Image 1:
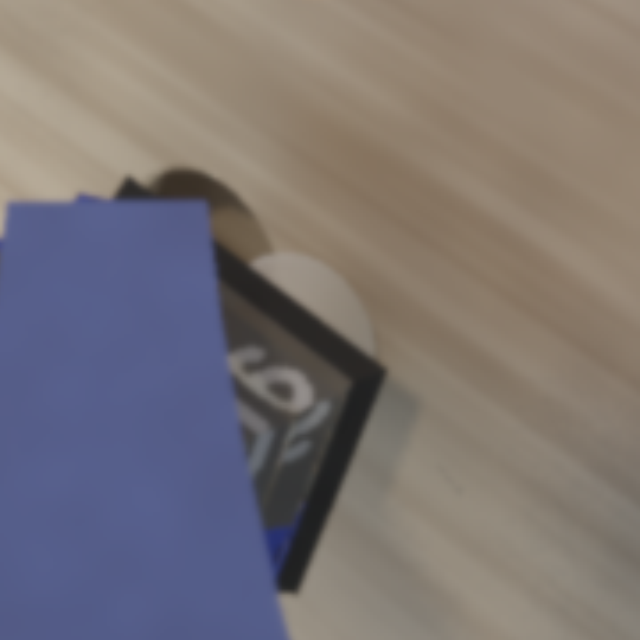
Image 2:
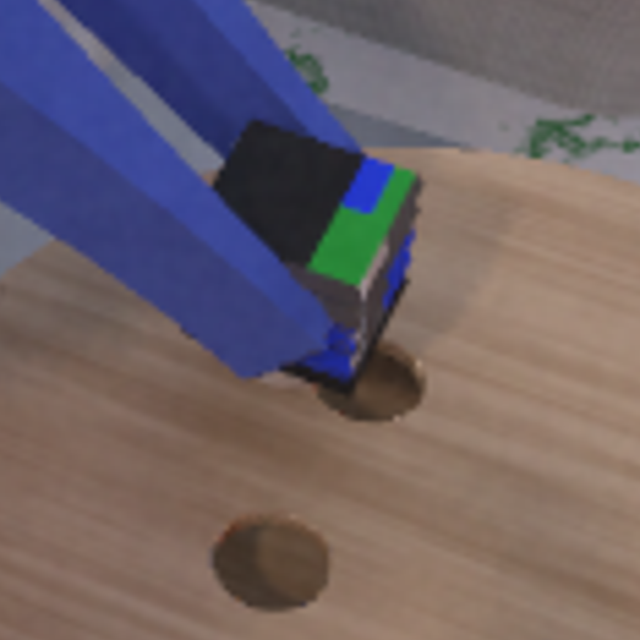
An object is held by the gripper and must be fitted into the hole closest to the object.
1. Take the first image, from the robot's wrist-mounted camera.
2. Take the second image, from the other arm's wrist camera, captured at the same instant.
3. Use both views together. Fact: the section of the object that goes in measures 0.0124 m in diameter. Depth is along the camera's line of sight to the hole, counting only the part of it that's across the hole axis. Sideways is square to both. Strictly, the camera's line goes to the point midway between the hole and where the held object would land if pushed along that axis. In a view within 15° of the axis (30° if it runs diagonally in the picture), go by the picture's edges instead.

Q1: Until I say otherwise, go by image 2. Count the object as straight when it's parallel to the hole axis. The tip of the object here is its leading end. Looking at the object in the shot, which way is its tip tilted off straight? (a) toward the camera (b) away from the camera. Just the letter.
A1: b
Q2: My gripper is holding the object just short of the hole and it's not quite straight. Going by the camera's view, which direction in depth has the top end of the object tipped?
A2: Toward the camera
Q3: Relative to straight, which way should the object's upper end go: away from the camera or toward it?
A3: Its upper end should go away from the camera.
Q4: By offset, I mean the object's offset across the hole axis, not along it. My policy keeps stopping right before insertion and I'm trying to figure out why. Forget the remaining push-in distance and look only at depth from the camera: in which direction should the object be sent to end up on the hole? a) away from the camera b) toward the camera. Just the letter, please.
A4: b
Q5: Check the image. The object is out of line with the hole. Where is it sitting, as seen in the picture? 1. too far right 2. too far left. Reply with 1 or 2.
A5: 2
